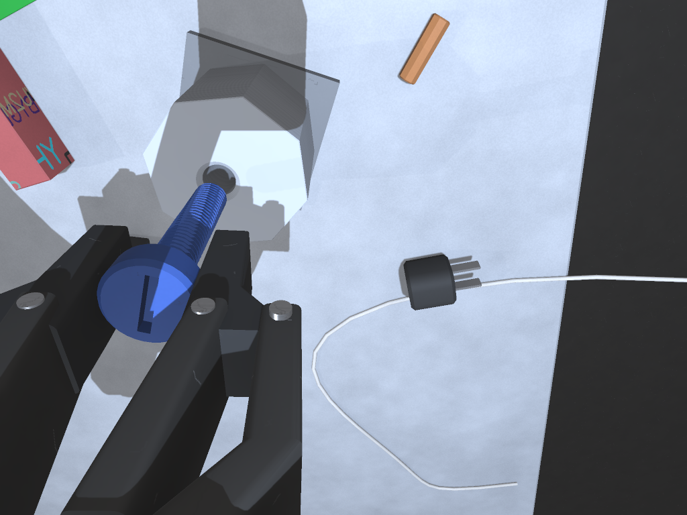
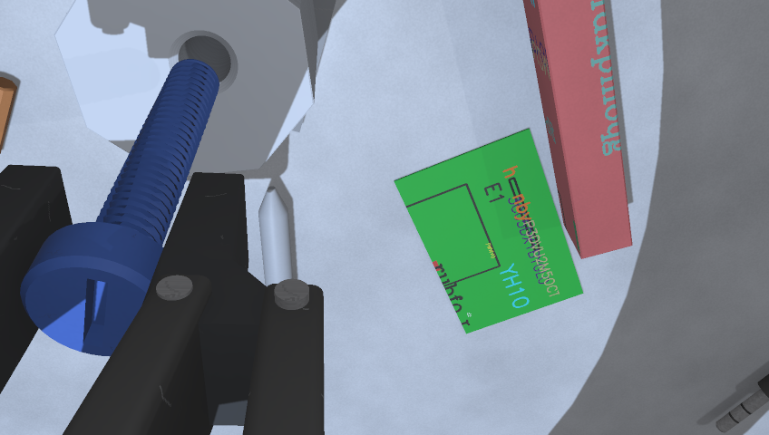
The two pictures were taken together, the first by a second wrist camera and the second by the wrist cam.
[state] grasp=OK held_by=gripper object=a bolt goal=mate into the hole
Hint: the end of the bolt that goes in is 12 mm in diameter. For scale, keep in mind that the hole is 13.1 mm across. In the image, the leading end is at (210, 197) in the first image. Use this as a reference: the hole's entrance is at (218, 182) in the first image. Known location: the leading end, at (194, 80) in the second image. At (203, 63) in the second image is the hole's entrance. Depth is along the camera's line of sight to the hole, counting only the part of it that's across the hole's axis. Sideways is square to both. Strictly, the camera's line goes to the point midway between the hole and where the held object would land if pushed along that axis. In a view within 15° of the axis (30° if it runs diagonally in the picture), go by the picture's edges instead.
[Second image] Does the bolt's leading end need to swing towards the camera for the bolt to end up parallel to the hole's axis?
no

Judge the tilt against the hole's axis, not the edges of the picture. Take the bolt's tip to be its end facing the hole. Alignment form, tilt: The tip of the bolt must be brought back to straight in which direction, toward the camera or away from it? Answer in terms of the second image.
The tip must be brought back 8° away from the camera.
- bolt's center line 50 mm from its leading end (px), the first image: (174, 258)
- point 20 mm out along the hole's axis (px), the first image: (205, 206)
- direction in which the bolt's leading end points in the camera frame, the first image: [-0.06, -0.46, 0.89]
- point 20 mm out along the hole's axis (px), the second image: (189, 94)
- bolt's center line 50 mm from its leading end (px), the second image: (136, 217)
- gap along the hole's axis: 12.3 mm
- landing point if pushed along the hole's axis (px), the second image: (203, 62)
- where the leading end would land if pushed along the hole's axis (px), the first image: (218, 183)
